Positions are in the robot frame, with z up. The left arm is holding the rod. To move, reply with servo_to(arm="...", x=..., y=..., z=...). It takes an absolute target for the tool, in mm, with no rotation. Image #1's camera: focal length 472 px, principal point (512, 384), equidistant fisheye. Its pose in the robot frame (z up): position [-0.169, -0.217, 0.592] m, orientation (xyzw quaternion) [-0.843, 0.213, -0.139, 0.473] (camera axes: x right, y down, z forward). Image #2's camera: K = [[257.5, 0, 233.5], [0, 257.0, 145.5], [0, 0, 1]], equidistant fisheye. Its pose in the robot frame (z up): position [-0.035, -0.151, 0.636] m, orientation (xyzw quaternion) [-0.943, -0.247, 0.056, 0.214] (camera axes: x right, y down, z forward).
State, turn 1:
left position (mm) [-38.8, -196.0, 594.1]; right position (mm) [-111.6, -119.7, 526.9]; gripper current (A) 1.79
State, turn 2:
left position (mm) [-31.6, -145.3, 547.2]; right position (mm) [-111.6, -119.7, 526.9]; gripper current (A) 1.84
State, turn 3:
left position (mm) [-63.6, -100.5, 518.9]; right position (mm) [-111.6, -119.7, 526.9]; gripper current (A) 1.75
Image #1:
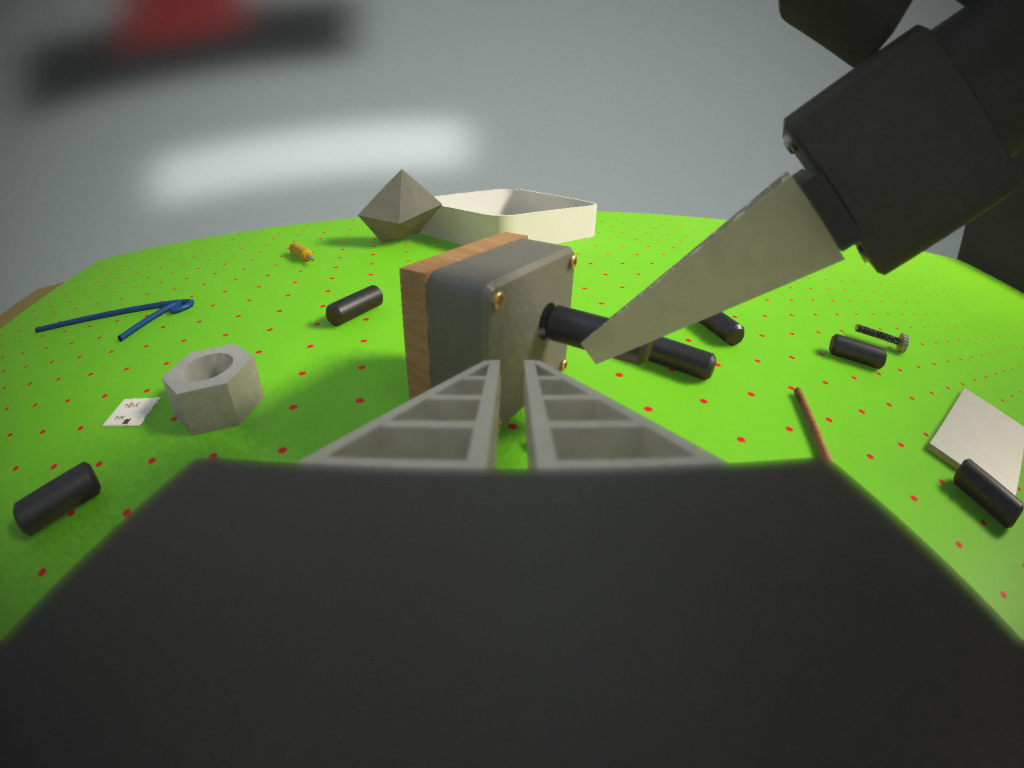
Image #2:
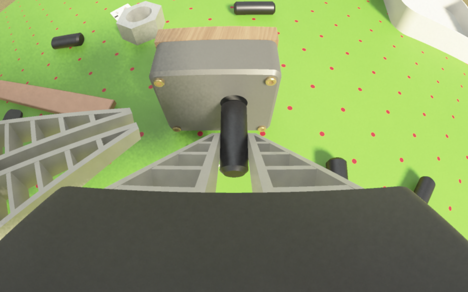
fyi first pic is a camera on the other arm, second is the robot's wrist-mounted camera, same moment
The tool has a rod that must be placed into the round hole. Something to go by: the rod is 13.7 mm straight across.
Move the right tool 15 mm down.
servo_to(arm="right", x=-111.6, y=-119.7, z=511.9)

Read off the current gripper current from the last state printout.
1.75 A
